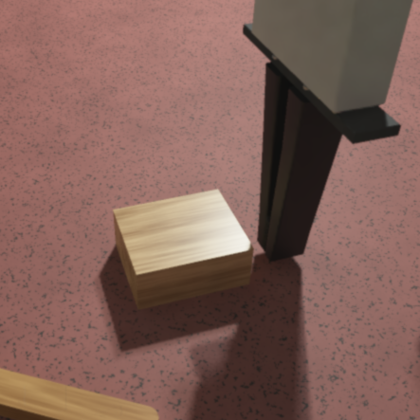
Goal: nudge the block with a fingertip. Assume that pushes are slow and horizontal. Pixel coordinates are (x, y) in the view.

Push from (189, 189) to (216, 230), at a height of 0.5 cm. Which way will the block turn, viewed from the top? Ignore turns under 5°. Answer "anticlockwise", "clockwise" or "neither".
clockwise
